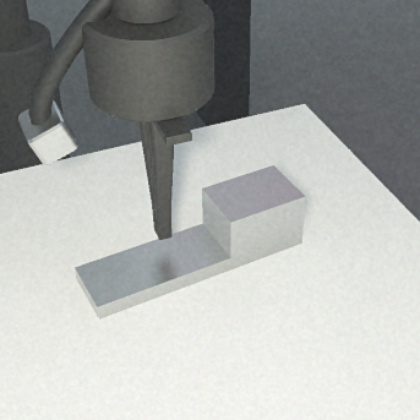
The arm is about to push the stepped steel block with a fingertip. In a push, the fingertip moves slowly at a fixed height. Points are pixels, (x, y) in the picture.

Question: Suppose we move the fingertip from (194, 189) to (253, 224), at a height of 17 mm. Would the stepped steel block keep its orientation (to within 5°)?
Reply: No.

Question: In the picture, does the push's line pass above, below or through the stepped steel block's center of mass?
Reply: Above it

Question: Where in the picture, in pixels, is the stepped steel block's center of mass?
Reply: (223, 231)

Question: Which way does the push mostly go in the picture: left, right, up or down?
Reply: right
